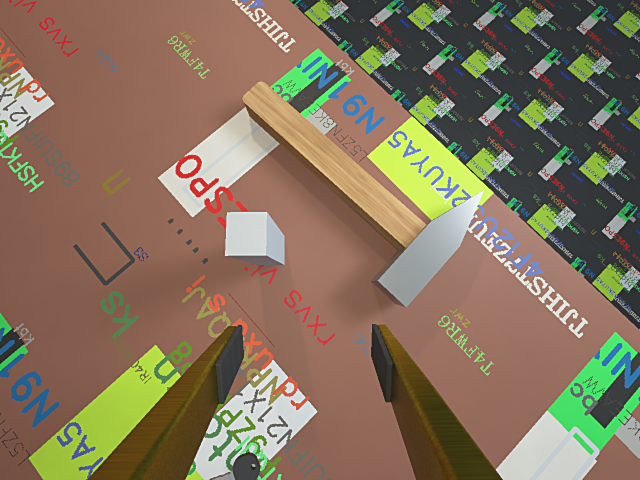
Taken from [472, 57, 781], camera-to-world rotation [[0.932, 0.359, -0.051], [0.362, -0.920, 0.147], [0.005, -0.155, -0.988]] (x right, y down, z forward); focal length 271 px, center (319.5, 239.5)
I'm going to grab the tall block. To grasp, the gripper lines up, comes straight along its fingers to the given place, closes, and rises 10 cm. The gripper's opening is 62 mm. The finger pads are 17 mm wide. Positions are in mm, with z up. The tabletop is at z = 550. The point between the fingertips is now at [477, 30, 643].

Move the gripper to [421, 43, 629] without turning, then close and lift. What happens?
The fingers miss it, and close on air.
